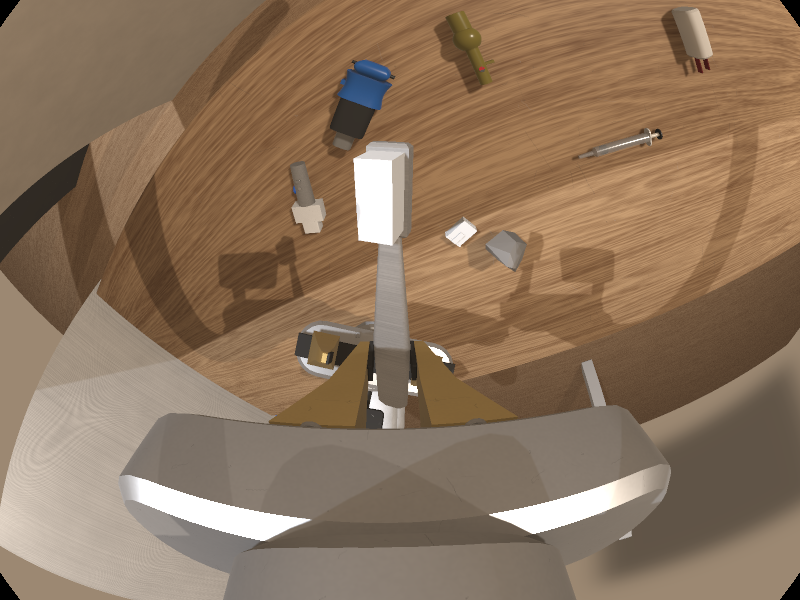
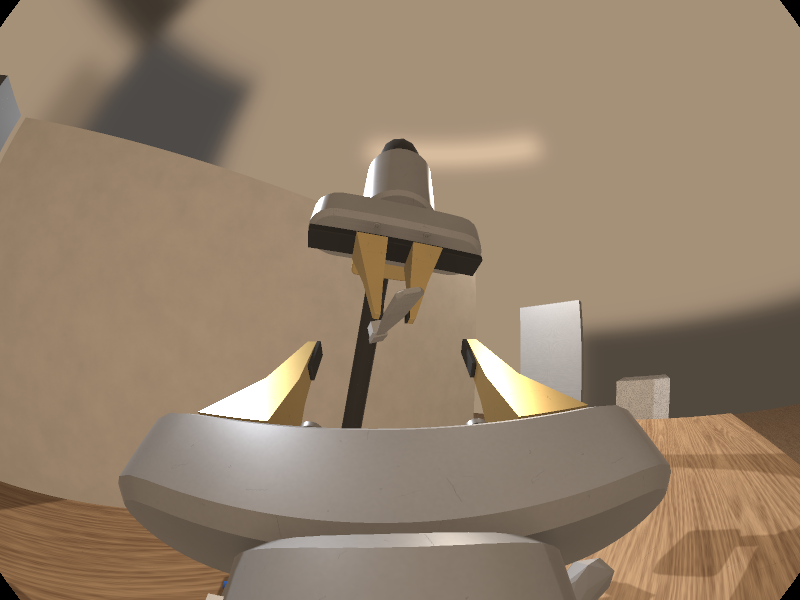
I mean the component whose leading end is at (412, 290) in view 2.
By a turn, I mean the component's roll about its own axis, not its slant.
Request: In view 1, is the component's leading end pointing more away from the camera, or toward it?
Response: Away

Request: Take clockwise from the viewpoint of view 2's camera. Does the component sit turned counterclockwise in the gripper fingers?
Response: Yes

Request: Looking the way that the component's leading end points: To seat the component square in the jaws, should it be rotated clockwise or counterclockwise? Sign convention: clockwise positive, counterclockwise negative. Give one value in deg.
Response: -20

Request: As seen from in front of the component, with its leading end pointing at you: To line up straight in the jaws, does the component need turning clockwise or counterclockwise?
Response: Clockwise

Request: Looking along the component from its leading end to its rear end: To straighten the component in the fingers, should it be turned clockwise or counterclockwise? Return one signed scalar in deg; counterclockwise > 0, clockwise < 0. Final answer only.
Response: -20
